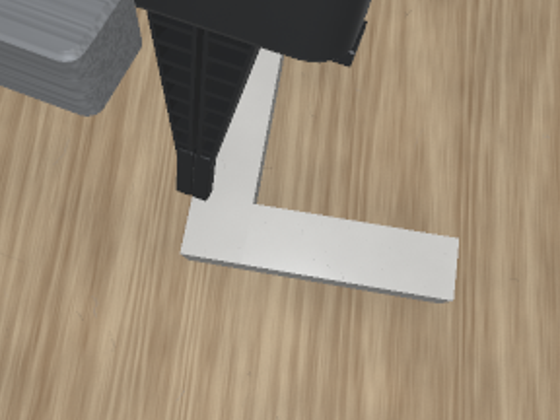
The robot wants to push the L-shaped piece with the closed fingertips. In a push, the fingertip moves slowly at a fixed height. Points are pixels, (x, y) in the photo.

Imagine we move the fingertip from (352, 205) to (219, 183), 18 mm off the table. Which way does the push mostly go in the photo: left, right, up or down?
left

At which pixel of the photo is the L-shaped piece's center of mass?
(285, 196)

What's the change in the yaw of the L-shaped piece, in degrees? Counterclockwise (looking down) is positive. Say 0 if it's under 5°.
0
